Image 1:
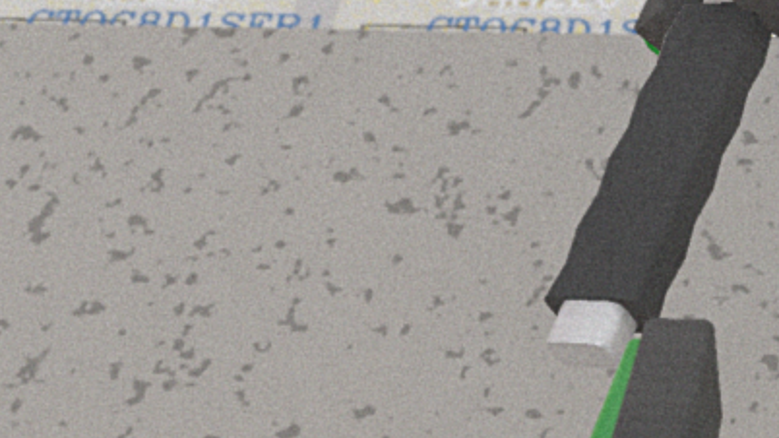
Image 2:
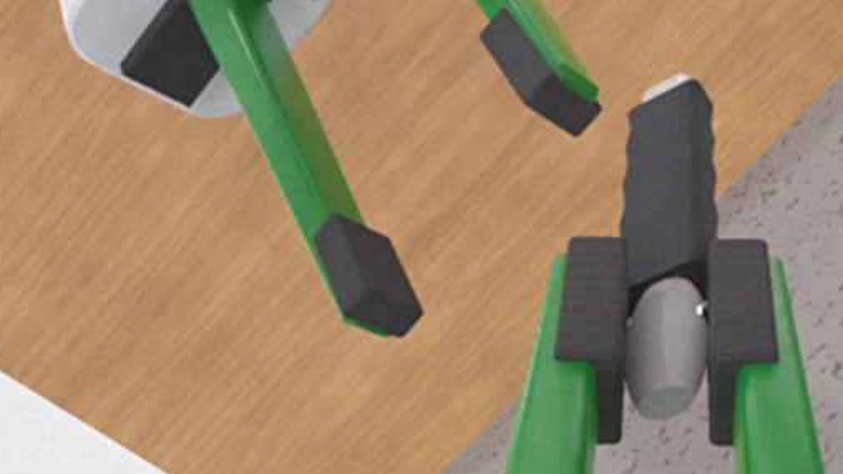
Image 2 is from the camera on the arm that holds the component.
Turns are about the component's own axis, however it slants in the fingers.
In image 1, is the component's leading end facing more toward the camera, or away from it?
Toward
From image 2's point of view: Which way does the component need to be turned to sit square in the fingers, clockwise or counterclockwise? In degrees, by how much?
Clockwise, 31 degrees
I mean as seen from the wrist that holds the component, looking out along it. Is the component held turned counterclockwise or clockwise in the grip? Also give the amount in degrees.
Counterclockwise, 31 degrees
